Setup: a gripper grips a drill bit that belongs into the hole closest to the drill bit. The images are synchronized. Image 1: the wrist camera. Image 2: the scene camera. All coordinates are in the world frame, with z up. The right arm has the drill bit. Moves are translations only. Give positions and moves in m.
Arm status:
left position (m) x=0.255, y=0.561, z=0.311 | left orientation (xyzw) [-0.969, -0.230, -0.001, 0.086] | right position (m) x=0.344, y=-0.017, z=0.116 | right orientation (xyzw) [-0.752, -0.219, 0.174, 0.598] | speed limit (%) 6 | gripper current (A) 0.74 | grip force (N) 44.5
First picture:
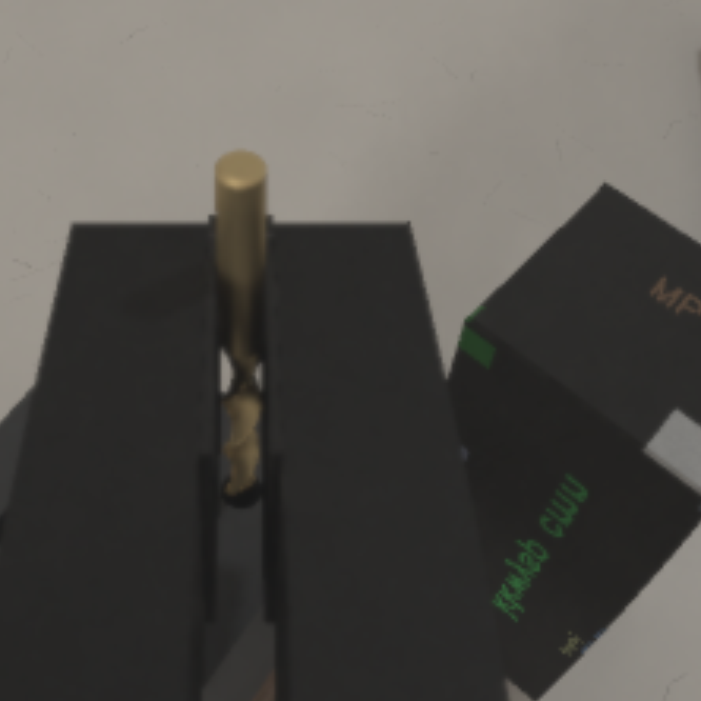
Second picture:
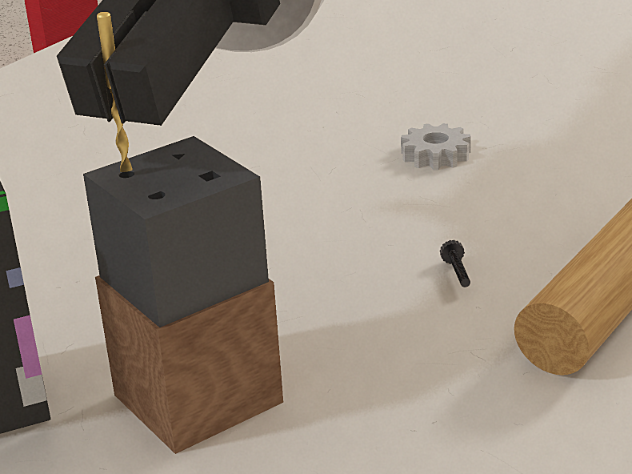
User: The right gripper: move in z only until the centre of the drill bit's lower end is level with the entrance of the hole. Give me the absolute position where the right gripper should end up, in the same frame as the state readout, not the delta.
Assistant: x=0.344, y=-0.017, z=0.115
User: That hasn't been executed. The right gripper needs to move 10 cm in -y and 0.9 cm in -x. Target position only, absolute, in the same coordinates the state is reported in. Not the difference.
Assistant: x=0.335, y=-0.117, z=0.116
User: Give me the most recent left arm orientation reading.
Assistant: [-0.969, -0.230, -0.001, 0.086]
